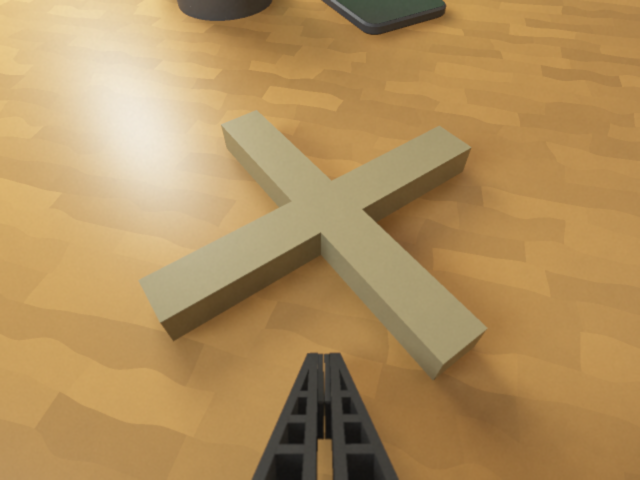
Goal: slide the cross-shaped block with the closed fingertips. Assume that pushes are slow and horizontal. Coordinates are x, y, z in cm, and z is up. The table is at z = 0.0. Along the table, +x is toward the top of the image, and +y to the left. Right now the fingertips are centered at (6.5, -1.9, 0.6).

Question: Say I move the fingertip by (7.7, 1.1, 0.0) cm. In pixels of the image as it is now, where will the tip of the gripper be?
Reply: (299, 207)

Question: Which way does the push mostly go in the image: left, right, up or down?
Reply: up

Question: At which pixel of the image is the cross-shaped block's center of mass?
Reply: (326, 217)

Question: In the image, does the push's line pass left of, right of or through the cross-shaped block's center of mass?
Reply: Left of it

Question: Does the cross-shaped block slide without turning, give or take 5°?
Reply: No

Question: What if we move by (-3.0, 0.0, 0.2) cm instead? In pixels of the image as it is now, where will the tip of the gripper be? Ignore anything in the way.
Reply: (324, 464)

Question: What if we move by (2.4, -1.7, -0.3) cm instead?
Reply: (365, 312)
